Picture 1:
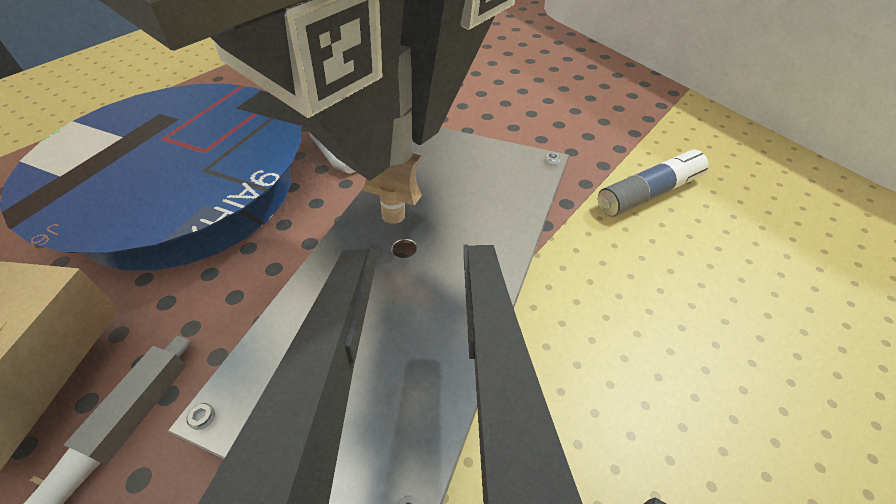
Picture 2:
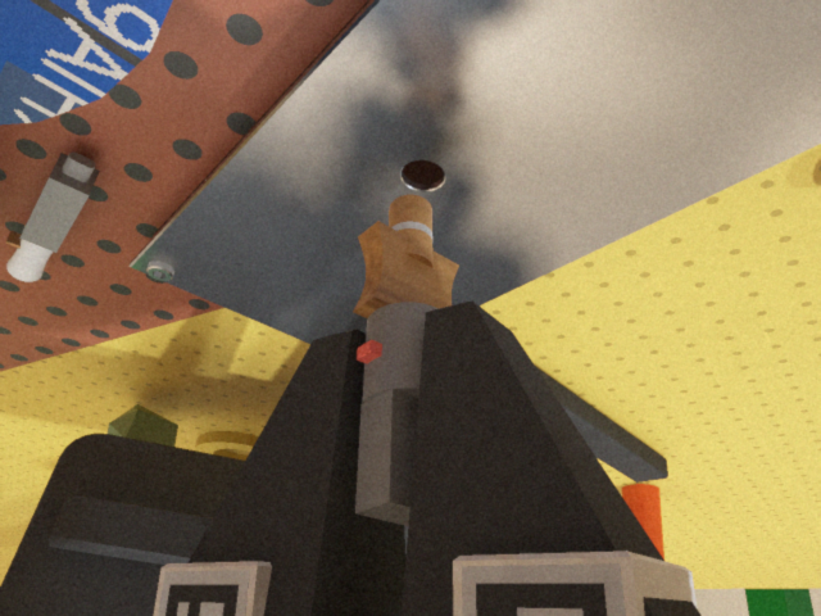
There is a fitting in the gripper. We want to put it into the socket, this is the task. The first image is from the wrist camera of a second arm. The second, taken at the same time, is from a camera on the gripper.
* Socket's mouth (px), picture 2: (422, 176)
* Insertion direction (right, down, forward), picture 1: [0.01, 0.66, 0.75]
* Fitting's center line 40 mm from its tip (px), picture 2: (407, 450)
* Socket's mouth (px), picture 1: (404, 248)
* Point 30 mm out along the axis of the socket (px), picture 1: (393, 169)
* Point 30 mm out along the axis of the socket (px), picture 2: (407, 329)

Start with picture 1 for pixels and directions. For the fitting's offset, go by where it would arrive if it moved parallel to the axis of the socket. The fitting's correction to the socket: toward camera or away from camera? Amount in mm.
Toward camera, 3.7 mm.

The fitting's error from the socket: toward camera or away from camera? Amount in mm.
Away from camera, 3.7 mm.
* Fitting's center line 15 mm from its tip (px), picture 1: (390, 173)
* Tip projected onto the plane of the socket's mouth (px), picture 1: (397, 240)
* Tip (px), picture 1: (393, 216)
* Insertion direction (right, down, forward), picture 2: [0.09, -0.86, 0.51]
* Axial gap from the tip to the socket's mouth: 10.4 mm

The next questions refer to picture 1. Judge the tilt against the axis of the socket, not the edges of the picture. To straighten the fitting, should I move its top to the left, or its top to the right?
Top to the left

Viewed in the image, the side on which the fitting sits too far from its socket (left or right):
Left

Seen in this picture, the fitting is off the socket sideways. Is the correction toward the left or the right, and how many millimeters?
Toward the right, 1.8 mm
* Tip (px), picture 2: (410, 208)

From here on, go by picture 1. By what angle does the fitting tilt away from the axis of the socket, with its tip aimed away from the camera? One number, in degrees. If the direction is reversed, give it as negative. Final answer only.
-3
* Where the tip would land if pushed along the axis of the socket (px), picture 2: (416, 159)

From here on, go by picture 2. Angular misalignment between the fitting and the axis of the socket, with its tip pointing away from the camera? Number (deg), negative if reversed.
+2

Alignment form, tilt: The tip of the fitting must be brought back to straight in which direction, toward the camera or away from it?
The tip must be brought back 2° toward the camera.
